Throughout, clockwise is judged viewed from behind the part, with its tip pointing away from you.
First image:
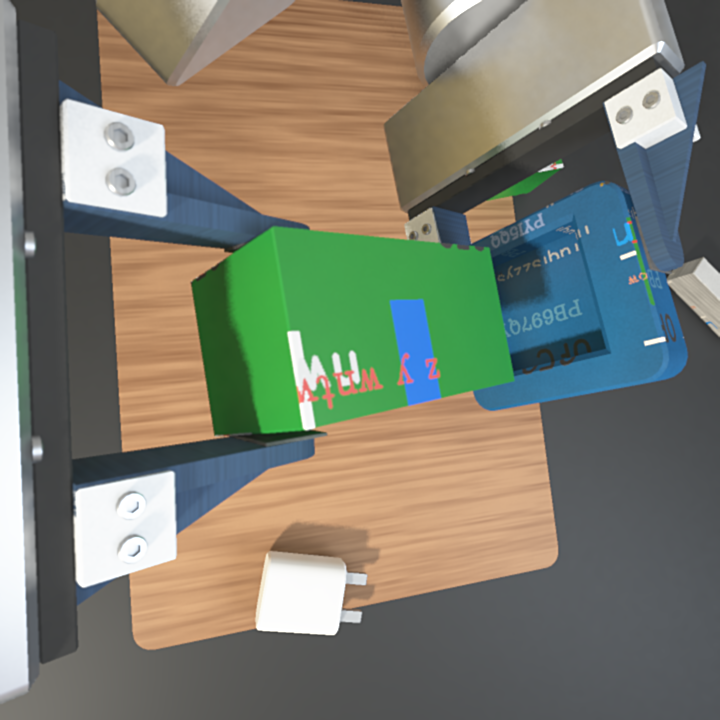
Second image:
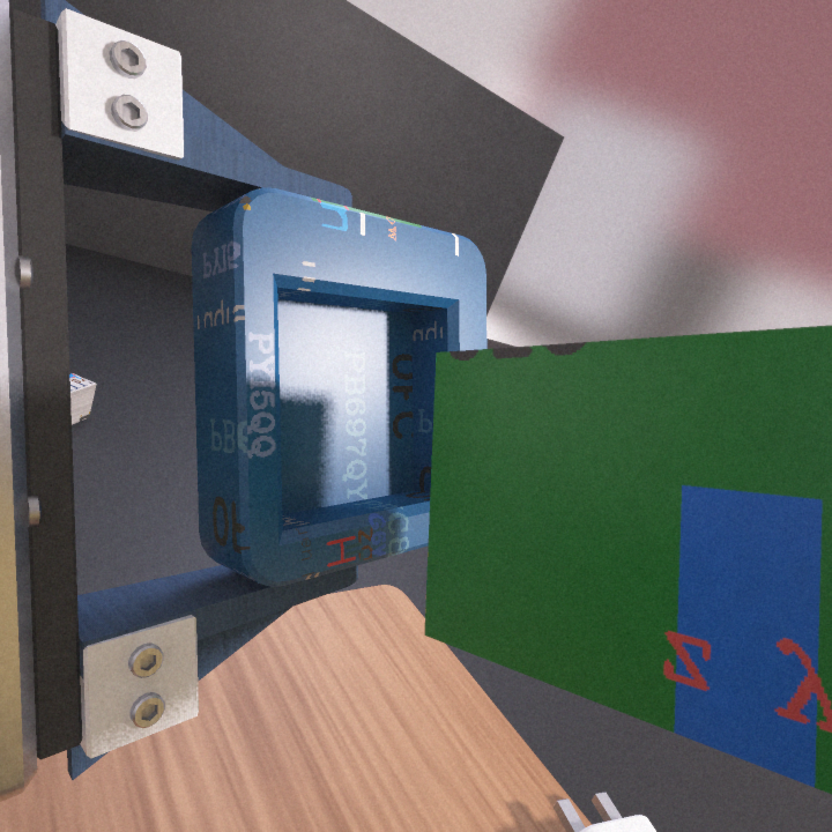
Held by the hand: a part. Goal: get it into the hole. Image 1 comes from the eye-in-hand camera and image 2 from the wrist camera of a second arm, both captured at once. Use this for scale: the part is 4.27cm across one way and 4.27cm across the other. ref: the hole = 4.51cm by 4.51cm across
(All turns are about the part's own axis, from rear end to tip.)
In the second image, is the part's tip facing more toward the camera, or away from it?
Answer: Away
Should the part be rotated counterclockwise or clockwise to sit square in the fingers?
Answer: Clockwise
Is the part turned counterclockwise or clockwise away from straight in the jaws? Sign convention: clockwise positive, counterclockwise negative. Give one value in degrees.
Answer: -10
